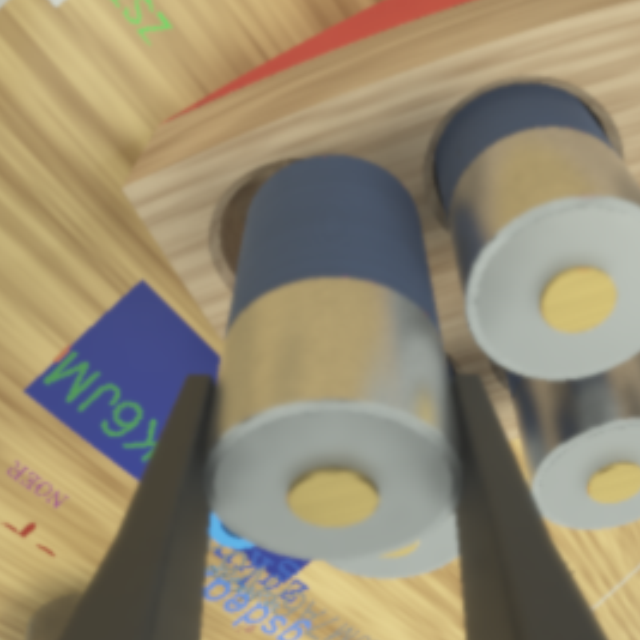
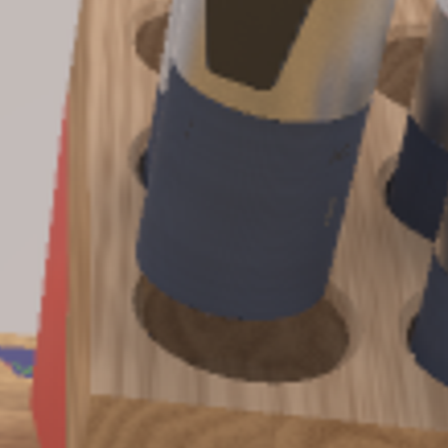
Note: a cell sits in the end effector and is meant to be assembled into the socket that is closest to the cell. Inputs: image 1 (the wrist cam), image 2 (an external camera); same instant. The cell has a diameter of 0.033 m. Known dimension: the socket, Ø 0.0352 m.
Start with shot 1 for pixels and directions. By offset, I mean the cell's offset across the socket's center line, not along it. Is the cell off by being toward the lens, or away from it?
Toward the lens, 6.4 mm.
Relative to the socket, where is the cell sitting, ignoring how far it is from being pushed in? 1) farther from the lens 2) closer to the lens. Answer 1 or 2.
2
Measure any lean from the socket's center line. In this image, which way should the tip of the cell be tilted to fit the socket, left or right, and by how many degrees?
Right, 2 degrees
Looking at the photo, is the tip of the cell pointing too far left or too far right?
It's pointing too far left.
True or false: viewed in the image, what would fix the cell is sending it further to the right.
False
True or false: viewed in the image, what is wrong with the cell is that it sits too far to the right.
True
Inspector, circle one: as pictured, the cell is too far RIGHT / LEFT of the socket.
Right
